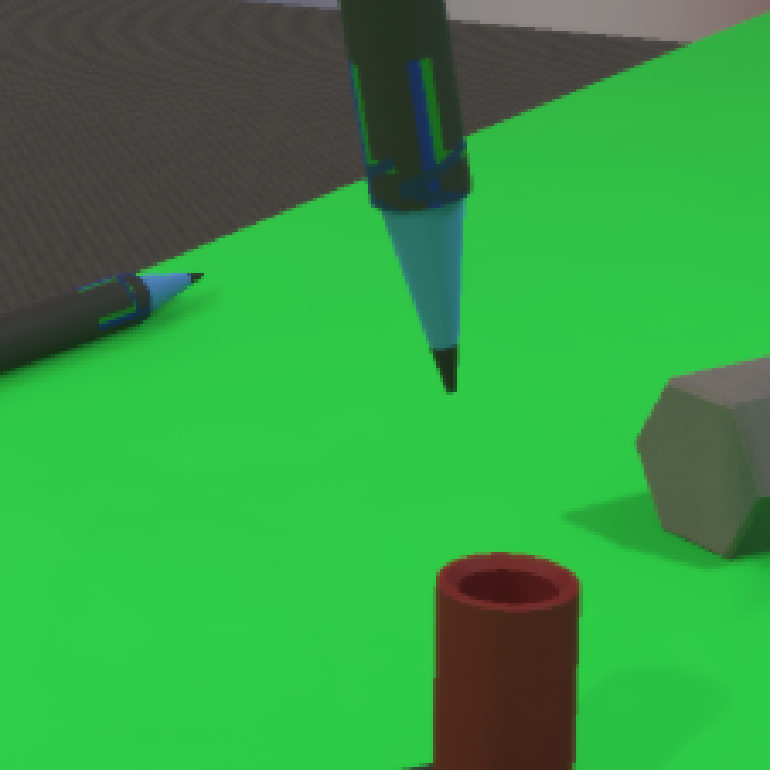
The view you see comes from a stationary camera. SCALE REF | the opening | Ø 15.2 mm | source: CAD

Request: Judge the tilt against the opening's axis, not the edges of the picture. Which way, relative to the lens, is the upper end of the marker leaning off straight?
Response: Toward the lens
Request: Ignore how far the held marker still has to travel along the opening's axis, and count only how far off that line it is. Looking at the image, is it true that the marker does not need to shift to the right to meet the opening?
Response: No
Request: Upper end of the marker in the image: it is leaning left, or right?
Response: left
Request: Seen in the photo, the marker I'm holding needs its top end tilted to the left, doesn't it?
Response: No
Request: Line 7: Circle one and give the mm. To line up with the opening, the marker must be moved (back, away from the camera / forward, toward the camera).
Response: Back, away from the camera, 14.7 mm
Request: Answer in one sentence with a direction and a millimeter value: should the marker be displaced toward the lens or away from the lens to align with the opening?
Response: It should be displaced 14.7 mm away from the lens.
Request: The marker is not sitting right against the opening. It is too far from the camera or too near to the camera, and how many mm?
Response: Too near to the camera, by 14.7 mm.
